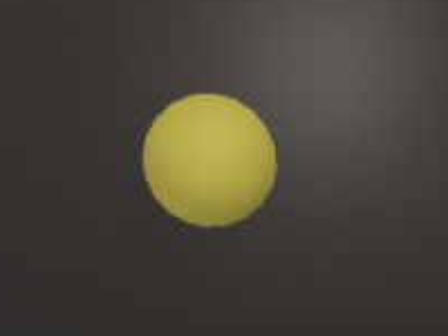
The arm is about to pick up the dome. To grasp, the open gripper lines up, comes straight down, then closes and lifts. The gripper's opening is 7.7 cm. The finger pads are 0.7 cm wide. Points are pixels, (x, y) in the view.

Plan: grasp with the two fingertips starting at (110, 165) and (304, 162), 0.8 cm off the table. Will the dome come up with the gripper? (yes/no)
yes
